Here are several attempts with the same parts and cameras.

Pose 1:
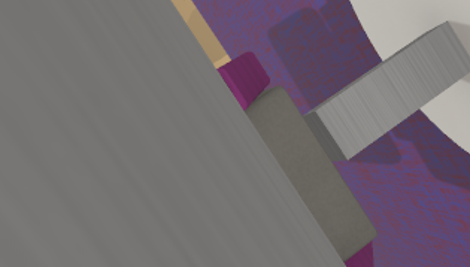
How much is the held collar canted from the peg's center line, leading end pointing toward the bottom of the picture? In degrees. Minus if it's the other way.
-0.7
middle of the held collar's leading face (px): (306, 159)
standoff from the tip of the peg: 7.0 mm

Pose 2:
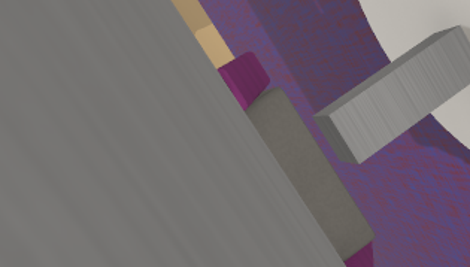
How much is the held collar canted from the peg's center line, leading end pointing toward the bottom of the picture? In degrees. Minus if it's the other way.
0.0
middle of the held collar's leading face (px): (305, 159)
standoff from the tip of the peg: 9.3 mm

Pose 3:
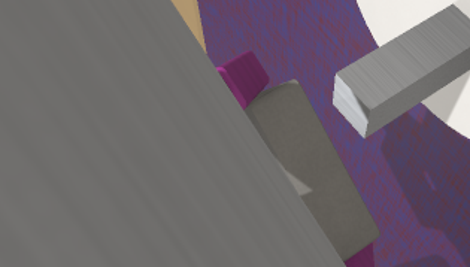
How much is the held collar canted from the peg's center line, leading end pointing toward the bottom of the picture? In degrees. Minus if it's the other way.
0.5
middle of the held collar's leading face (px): (309, 159)
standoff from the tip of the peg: 19.5 mm

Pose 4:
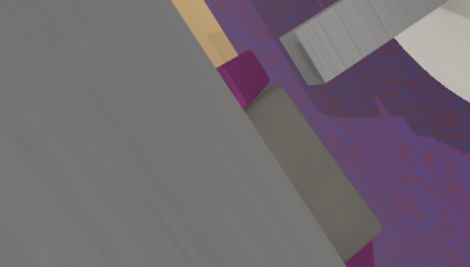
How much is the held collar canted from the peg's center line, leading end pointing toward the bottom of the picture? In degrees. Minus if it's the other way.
-3.6
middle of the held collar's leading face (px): (306, 157)
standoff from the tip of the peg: 12.5 mm

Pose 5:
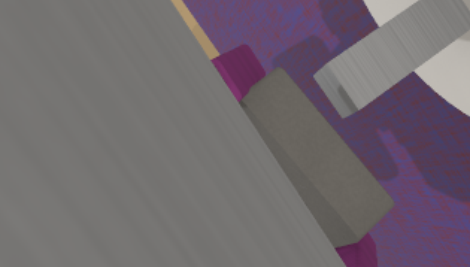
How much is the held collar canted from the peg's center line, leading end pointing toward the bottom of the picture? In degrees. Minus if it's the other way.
-4.0
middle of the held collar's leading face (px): (310, 155)
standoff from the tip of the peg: 16.3 mm

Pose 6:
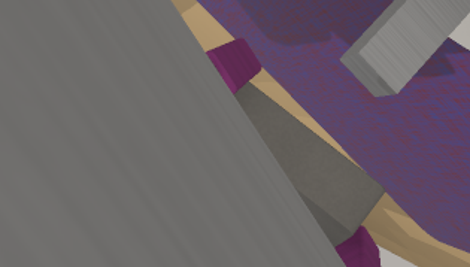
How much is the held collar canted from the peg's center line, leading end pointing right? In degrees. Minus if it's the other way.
-2.8
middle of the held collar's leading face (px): (305, 154)
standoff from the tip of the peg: 26.3 mm

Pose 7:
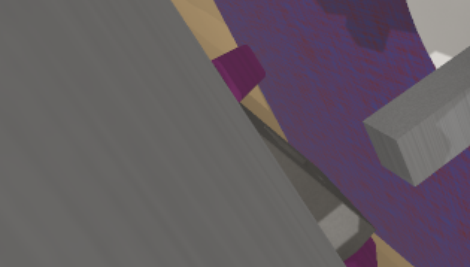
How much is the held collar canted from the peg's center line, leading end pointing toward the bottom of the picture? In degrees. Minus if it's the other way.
-12.8
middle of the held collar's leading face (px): (293, 153)
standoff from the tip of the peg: 17.2 mm

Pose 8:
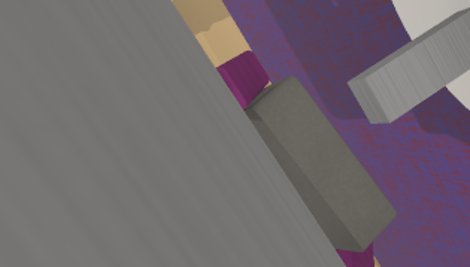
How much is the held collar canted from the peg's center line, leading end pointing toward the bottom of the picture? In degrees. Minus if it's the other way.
-8.3
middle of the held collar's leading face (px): (309, 154)
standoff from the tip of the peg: 26.1 mm
